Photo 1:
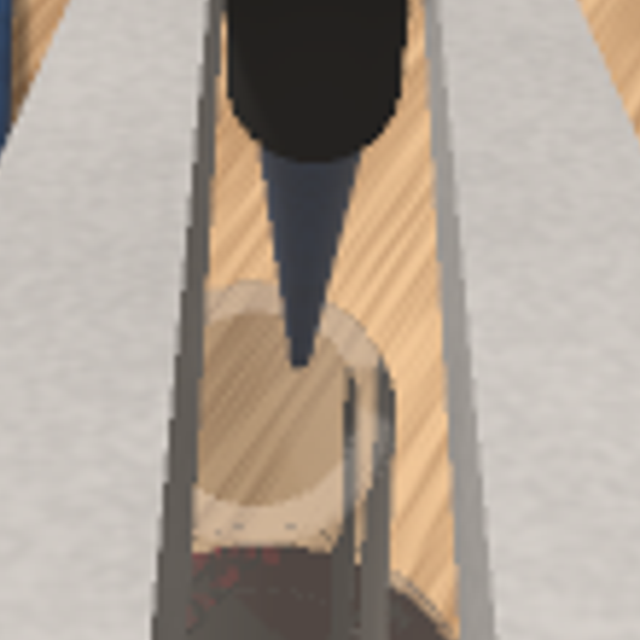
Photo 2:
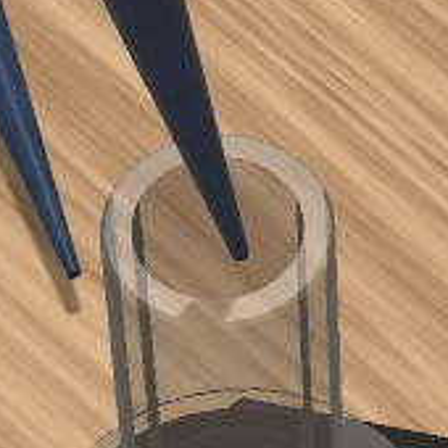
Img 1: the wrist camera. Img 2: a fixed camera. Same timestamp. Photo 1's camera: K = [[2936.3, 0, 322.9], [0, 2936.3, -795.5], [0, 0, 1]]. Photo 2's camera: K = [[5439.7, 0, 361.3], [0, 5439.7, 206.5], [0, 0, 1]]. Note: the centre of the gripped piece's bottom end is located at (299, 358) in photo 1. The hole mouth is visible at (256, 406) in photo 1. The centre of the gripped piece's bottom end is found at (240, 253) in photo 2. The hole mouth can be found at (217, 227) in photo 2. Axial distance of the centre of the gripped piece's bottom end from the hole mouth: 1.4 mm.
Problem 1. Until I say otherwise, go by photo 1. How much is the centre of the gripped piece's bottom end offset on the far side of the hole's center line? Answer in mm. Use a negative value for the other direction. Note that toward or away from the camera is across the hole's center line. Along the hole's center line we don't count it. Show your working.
Photo 1: lower end at (299, 358), hole at (256, 406)
Photo 2: lower end at (240, 253), hole at (217, 227)
Let g be the gap along the axis, d the offset away from photo 1's camera, and s the offset to the right in photo 1
s ≈ 2.9 mm
In photo 1 it looks 3.0 mm out along the axis: 0.48 g + 0.88 d - 0.01 s = 3.0
In photo 2 it looks -2.2 mm out along the axis: 0.56 g - 0.24 d - 0.79 s = -2.2
Solving: g = 1.3 mm, d = 2.7 mm
Answer: 2.7

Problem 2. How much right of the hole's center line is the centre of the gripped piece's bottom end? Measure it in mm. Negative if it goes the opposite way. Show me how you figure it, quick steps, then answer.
Lower end at (299, 358), hole at (256, 406)
Gap along the axis ≈ 1.4 mm
Pushed straight in, it lands at (299, 369)
Its miss has a component of 43.2 px right
Scale that way ≈ 14.67 px/mm
Offset = 43.2 / 14.67 = 2.9 mm
Answer: 2.9

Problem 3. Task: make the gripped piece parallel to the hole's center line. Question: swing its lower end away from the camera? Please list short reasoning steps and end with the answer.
If it were straight, the gripped piece would be seen about 29° from end-on
It's seen about 19° from end-on
Its top leans 29 - 19 = 10° towards the camera, so its lower end points away from the camera
Answer: No

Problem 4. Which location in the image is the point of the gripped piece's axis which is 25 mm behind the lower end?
(307, 217)

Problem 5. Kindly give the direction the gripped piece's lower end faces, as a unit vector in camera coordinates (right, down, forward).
[-0.02, 0.65, 0.76]

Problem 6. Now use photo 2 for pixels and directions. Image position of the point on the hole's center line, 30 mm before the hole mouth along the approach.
(202, 4)

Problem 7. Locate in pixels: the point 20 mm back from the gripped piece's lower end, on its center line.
(184, 105)

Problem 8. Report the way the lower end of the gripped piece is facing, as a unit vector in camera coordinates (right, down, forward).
[0.20, 0.57, 0.79]

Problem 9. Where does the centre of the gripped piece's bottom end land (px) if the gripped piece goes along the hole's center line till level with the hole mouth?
(241, 263)

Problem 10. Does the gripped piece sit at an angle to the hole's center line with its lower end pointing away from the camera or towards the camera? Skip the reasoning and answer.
Towards

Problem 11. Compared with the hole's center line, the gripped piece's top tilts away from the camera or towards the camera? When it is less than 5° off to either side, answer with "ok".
ok
